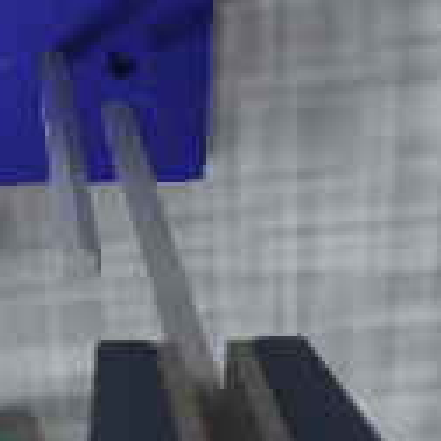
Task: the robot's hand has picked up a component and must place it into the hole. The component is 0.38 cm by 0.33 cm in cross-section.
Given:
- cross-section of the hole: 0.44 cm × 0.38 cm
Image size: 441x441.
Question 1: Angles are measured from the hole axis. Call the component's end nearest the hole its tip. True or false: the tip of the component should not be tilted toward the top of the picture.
True
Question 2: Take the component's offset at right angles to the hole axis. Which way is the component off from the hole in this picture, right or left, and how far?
Left, 2.2 mm
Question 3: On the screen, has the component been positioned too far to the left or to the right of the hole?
It has been positioned too far to the left.
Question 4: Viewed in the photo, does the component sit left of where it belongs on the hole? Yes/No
Yes
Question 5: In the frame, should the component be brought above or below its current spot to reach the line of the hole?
Above
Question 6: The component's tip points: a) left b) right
a
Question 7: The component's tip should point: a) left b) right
b
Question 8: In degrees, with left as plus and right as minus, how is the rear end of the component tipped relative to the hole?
-1.9°
